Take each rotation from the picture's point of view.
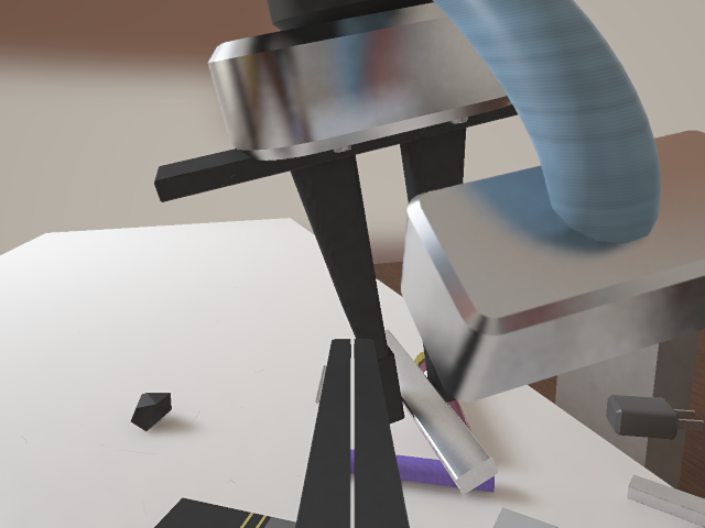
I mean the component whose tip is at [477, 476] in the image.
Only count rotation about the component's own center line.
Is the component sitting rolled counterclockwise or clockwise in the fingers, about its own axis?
counterclockwise

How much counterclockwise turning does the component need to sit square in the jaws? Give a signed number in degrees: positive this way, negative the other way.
-13.2
